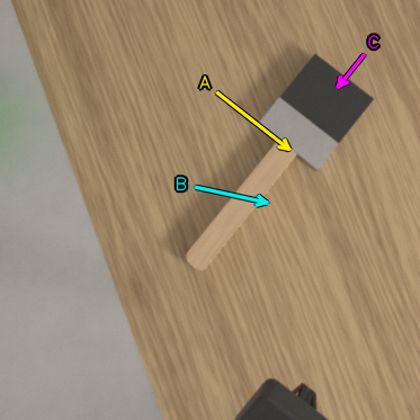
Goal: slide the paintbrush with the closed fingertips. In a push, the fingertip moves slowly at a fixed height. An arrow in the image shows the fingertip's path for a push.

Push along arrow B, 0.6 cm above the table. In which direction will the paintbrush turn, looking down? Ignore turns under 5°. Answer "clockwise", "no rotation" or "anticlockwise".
anticlockwise

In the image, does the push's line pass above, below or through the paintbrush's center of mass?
Below it

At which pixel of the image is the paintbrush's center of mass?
(287, 147)

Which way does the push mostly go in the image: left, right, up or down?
right

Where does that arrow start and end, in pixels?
From (196, 187) to (266, 202)
